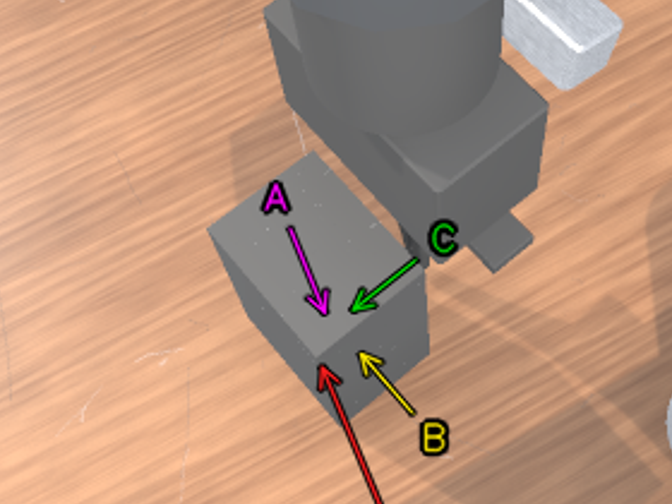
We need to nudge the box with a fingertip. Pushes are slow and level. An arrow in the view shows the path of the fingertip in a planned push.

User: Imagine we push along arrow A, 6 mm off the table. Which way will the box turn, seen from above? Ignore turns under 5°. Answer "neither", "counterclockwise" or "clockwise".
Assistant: neither
